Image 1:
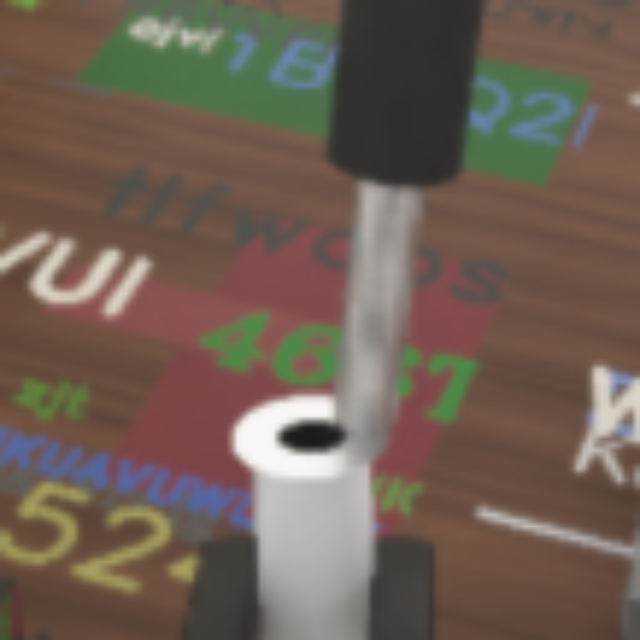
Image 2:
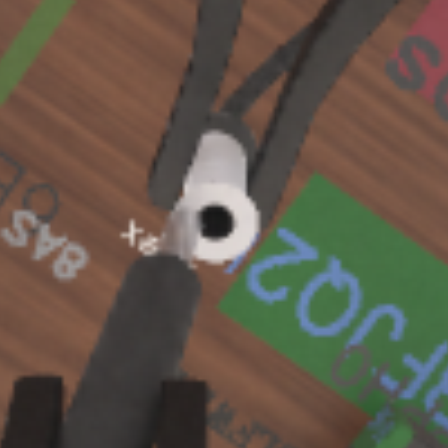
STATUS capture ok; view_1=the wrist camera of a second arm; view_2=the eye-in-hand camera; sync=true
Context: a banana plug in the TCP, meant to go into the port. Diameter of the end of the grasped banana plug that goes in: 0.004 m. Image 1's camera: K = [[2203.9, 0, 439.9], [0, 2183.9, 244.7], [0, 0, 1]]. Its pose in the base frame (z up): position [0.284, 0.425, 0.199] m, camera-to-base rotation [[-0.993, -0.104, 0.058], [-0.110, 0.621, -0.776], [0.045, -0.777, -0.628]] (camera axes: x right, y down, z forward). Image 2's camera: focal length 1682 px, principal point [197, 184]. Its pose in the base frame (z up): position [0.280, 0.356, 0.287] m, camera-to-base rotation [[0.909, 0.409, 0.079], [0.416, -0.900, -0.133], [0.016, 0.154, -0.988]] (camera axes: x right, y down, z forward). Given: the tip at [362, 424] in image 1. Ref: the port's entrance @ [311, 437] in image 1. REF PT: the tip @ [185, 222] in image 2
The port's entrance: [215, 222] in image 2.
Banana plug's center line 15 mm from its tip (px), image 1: [388, 206]
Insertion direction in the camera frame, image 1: [0.00, 0.90, 0.44]
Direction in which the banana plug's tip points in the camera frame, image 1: [-0.12, 0.90, 0.43]
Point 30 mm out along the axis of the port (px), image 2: [213, 348]
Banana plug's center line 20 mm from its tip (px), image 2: [158, 296]
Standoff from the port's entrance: 0.3 mm
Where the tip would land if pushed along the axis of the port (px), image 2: [185, 221]
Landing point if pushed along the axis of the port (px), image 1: [362, 428]
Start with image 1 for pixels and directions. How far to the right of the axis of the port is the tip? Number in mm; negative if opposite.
3.1
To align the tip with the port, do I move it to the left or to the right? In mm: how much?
3.1 mm left
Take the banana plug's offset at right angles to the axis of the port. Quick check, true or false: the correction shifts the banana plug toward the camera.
True
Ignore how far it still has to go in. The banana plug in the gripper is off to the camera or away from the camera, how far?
Away from the camera, 0.8 mm.
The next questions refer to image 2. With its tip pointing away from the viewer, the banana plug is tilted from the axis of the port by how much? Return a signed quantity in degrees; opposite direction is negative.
1
